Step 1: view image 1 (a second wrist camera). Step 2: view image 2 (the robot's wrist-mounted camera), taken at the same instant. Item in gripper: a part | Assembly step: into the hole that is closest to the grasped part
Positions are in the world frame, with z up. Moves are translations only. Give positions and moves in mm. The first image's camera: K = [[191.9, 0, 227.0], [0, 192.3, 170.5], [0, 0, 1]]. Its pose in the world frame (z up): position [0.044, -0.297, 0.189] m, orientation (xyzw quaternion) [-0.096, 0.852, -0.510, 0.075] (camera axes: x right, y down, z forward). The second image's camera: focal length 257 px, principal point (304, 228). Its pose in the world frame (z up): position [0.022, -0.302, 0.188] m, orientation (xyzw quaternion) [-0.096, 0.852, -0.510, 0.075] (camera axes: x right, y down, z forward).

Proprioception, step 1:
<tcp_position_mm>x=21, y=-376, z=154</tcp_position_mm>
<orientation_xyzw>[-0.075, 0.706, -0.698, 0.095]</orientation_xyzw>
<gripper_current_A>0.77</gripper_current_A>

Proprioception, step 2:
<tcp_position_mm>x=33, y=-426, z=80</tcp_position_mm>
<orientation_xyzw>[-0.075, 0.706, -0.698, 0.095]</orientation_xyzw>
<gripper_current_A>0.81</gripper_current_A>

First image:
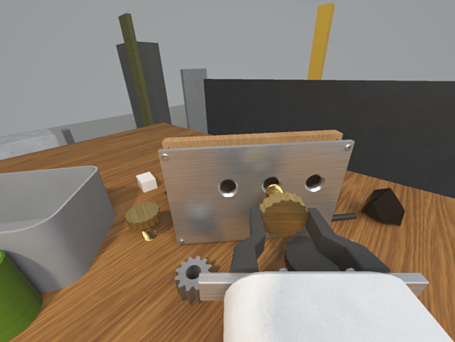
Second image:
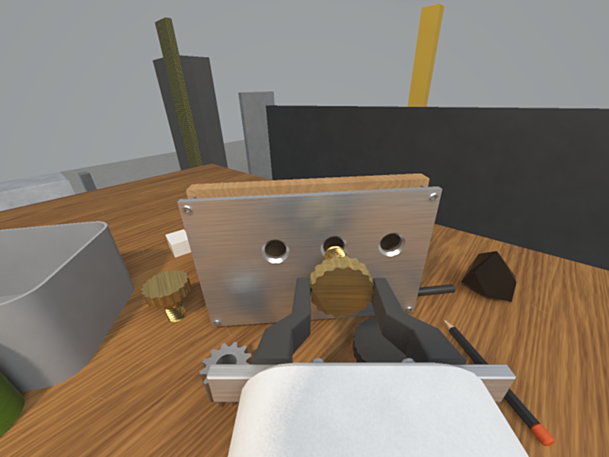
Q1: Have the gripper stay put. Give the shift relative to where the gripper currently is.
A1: x=0, y=0, z=0
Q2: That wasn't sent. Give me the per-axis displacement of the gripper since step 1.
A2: x=12, y=-50, z=-74
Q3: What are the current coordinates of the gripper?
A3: x=33, y=-426, z=80
